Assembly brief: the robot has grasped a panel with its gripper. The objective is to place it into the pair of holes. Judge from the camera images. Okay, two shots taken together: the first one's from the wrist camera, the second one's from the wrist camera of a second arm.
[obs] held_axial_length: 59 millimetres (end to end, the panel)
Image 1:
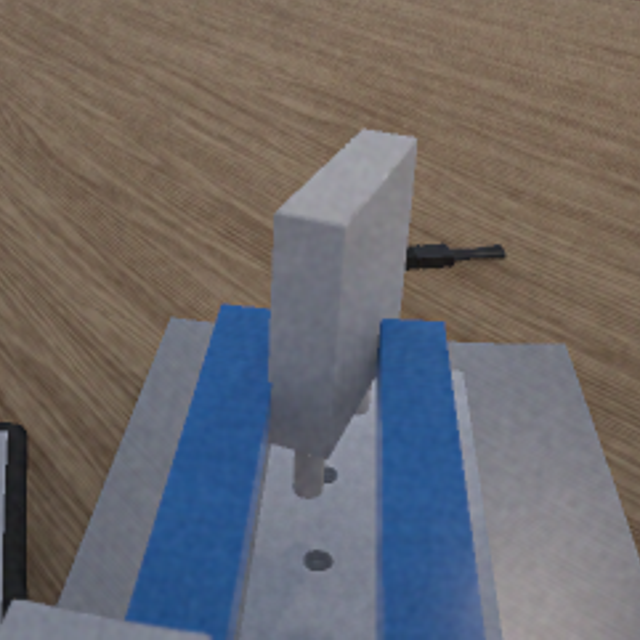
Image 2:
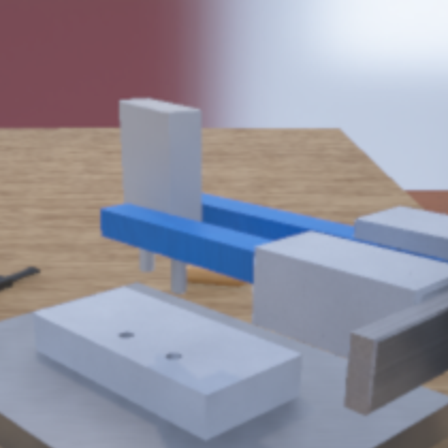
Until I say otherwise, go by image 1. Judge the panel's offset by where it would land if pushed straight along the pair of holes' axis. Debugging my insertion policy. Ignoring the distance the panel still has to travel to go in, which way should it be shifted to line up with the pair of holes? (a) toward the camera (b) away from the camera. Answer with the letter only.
b
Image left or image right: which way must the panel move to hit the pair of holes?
Image left
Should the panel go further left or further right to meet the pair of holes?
left
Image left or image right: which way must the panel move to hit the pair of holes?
Image left
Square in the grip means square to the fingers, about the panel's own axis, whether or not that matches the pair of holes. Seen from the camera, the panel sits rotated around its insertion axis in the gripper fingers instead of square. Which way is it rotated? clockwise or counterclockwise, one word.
clockwise
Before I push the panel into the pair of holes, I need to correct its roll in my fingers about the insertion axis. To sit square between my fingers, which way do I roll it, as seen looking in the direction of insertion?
Counterclockwise
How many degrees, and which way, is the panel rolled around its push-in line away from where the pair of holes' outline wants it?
17° clockwise.
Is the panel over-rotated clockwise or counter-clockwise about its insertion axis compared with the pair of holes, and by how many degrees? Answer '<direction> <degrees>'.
clockwise 17
